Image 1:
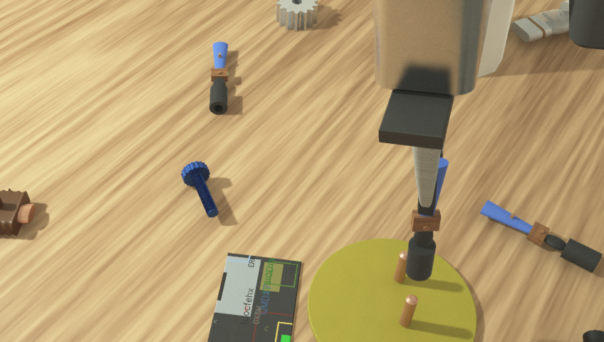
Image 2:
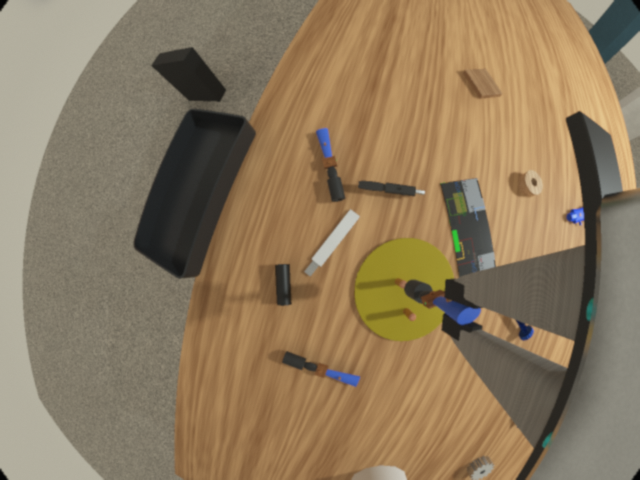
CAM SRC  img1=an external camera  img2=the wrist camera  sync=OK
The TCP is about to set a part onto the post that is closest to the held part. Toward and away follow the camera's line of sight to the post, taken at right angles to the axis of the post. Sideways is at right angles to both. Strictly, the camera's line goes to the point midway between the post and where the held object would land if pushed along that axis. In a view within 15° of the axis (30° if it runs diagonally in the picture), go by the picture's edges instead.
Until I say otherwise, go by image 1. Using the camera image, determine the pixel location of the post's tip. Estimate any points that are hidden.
[412, 298]
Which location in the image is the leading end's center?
[418, 271]
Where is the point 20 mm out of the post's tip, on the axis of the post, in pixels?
[418, 278]
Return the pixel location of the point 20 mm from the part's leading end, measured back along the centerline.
[421, 247]
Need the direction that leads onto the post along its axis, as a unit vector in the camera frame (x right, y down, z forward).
[-0.05, 0.67, 0.74]
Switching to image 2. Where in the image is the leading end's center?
[412, 288]
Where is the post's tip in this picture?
[403, 284]
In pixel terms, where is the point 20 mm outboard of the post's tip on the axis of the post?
[409, 287]
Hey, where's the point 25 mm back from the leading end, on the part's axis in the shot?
[425, 294]
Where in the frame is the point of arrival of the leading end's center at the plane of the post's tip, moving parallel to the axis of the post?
[405, 284]
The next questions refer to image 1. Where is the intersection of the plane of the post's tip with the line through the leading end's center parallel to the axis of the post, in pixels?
[410, 297]
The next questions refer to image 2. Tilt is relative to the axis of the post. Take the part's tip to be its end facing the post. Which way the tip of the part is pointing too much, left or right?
It points too much to the left.
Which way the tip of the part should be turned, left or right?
It should be turned to the right.
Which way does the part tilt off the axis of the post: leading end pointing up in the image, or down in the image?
Up
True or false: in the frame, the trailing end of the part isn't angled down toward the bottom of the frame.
False
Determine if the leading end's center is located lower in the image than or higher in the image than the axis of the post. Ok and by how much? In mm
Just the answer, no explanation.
Lower, 0.1 mm
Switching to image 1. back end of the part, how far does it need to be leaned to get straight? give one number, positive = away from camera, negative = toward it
-2°
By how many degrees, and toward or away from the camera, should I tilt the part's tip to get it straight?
2 degrees, away from the camera.
